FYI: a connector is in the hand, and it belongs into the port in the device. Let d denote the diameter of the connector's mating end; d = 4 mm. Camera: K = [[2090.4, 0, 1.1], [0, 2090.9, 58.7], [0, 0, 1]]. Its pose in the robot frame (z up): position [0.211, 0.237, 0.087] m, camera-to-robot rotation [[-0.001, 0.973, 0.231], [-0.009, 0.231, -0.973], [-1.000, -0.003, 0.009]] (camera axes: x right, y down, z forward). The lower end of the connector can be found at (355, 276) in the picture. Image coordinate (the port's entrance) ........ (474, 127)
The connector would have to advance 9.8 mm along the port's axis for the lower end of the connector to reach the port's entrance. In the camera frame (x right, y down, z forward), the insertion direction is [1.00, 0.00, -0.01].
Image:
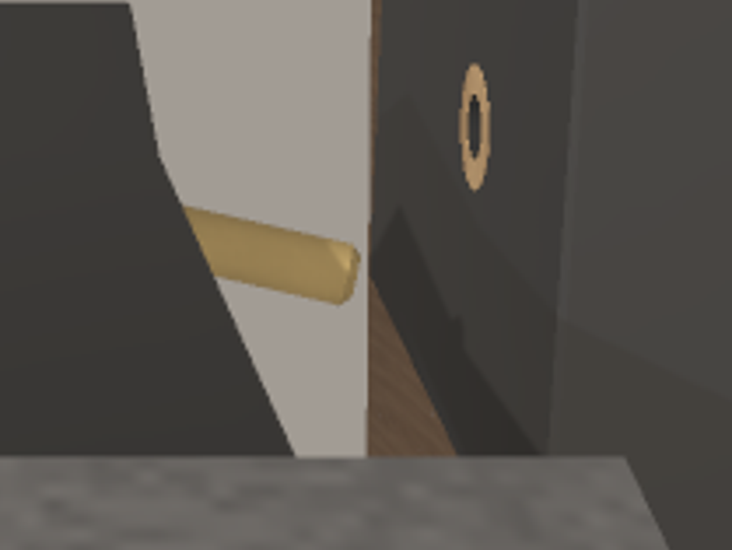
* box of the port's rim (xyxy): [467, 93, 482, 160]
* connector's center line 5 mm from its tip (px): (277, 258)
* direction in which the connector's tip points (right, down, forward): [0.97, 0.22, -0.12]
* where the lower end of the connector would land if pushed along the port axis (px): (511, 277)

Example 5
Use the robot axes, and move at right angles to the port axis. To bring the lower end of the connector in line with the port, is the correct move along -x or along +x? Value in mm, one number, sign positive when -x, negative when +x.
6

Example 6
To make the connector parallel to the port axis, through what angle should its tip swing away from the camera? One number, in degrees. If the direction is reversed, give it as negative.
6

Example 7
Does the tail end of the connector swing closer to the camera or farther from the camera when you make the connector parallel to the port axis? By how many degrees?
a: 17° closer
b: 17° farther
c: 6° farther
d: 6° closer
d

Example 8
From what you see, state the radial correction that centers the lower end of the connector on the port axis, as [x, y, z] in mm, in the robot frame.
[-6.4, -12.6, 0.0]

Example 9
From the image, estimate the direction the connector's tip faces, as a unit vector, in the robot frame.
[0.18, 0.16, -0.97]

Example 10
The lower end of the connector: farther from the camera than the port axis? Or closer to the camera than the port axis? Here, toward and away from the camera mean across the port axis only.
closer

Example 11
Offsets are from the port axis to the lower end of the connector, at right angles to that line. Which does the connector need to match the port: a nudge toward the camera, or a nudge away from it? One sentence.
It needs a nudge away from the camera.

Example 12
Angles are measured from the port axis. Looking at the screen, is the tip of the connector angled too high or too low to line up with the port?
Too low

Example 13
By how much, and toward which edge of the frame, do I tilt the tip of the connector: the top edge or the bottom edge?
13° toward the top edge
